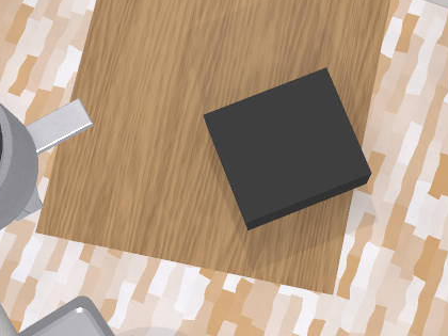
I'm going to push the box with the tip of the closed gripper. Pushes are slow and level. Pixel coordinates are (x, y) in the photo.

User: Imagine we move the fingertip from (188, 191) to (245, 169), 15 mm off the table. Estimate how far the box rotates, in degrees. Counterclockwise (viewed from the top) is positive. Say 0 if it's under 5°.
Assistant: 0
